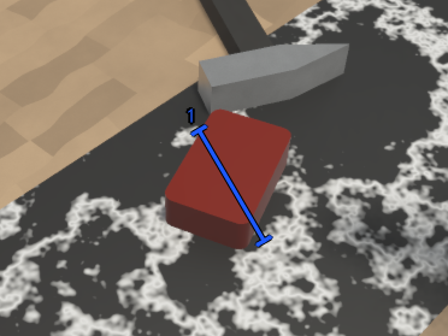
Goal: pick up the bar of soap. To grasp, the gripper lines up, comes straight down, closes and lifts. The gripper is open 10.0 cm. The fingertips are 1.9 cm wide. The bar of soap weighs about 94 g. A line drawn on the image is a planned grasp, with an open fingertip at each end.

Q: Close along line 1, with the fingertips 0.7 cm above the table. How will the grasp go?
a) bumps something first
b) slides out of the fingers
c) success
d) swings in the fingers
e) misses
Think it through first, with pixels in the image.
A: Open fingertips: (199, 130) and (263, 240)
Way in: clear.
The fingers overlap it by 1.8 cm from their tips.
Width at the pads: 9.2 cm
Once gripped, the pads press on it about 15° from head-on.
Weight: about 94 g
Center of mass: (229, 176), 0.1 cm horizontally from the middle of where it's gripped
The pads can hold that.
Answer: c
